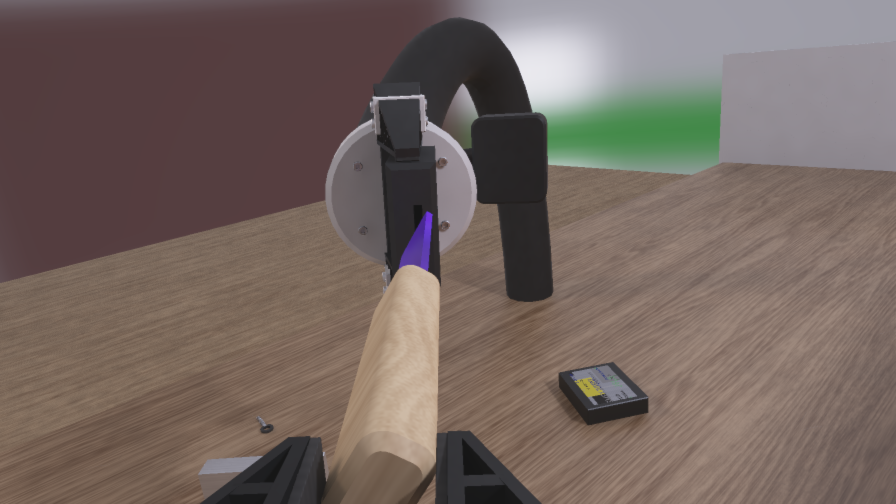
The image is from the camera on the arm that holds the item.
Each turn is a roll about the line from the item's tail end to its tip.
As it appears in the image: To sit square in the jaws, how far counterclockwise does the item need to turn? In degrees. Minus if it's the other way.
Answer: 31
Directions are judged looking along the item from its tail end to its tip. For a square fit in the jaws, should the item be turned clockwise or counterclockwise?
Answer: Counterclockwise
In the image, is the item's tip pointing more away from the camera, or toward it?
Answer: Away
